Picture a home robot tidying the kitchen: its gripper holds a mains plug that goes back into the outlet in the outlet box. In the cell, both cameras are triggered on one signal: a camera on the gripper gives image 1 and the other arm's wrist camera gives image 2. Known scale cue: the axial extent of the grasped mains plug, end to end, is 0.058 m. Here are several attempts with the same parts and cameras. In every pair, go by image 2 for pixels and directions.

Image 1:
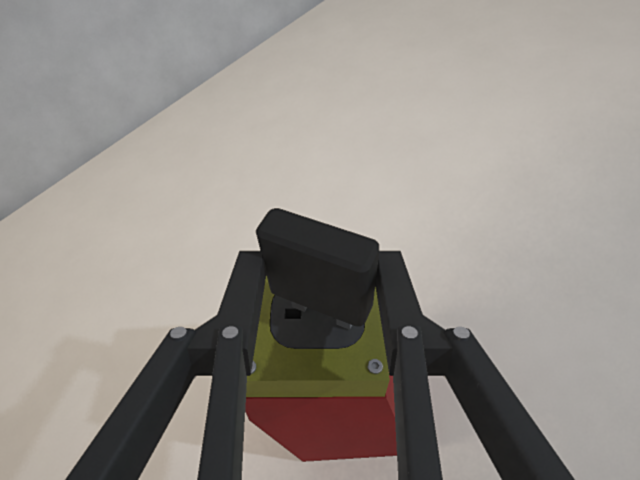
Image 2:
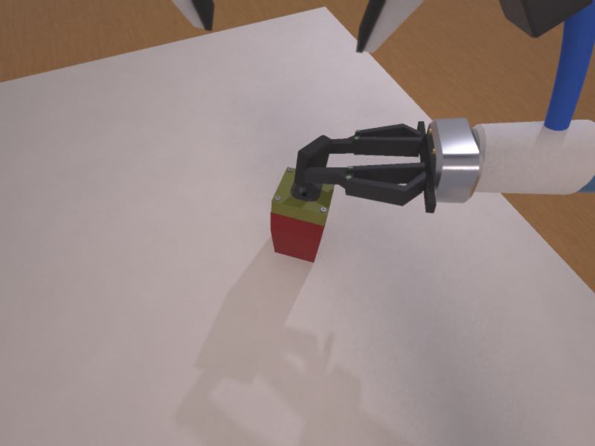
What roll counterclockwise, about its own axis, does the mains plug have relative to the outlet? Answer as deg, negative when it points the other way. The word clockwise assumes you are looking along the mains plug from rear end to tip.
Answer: -25
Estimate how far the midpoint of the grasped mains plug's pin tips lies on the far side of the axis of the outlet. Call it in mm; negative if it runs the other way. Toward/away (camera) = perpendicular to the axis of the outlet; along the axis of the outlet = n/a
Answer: 2
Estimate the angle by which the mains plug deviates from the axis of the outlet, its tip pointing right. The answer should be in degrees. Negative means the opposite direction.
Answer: -1
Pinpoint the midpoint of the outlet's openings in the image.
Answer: [306, 188]
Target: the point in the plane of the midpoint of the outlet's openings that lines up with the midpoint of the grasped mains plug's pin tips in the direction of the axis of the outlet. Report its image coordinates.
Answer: [308, 186]
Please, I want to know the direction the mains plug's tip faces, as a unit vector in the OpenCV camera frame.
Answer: [-0.10, 0.60, 0.80]

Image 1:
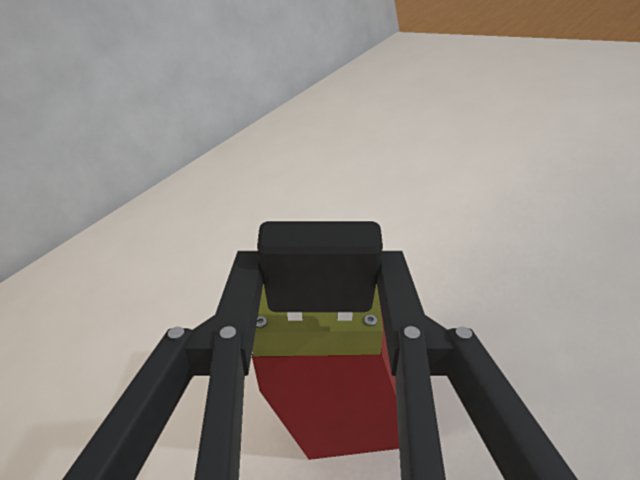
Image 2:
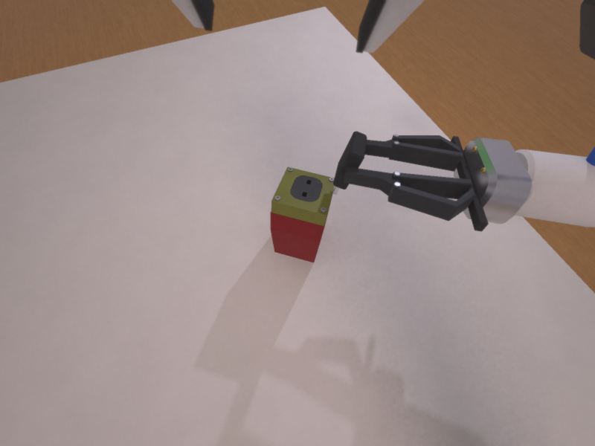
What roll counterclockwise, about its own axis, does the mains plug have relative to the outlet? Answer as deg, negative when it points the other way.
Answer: 0
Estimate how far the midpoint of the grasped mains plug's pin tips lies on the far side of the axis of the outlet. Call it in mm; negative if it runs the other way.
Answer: -1
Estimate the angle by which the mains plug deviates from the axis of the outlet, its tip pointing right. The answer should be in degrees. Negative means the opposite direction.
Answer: -10
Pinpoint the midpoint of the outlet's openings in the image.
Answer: [306, 188]
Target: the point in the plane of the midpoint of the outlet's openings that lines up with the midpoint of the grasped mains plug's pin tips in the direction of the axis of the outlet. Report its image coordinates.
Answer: [333, 194]
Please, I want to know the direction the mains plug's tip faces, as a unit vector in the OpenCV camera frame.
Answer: [-0.26, 0.59, 0.76]

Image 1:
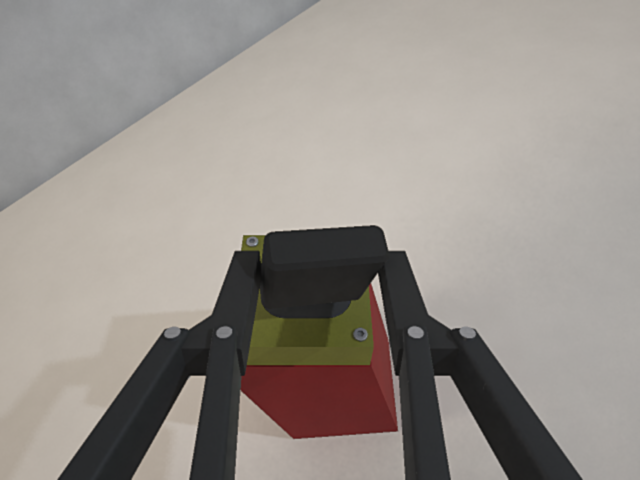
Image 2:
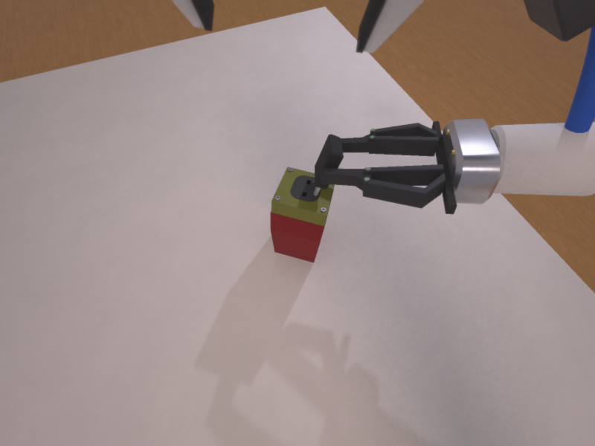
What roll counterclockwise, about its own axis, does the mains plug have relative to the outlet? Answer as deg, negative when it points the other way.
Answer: 10
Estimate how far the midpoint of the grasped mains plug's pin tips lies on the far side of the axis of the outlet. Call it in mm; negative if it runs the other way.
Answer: -1
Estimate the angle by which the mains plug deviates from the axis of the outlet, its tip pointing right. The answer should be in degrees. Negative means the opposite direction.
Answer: -12
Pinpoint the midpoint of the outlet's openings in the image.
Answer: [306, 188]
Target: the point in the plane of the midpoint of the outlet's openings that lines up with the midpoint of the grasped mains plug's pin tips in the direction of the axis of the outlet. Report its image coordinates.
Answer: [314, 190]
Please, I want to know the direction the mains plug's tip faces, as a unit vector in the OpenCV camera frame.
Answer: [-0.32, 0.67, 0.67]

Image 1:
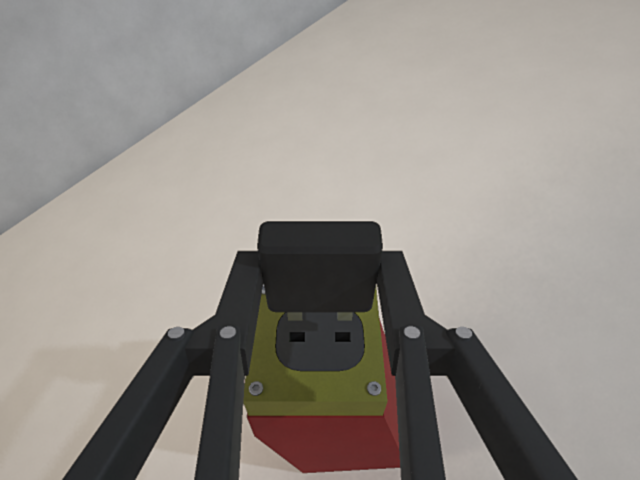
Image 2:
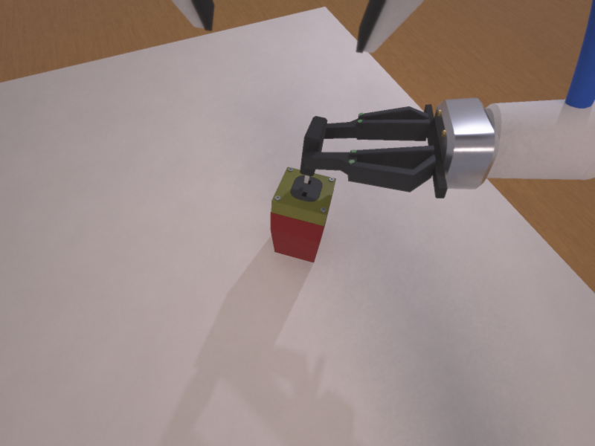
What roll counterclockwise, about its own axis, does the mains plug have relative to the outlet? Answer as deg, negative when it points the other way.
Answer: 0
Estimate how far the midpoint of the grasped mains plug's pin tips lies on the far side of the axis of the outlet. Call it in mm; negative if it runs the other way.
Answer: 0
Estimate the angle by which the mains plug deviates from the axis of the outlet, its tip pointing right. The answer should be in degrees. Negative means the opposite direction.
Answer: 0
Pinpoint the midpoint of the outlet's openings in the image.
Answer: [306, 188]
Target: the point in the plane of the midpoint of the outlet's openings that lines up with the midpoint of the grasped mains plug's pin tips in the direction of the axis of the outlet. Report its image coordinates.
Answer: [306, 188]
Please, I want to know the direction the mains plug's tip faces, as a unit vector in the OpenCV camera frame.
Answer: [-0.09, 0.63, 0.78]
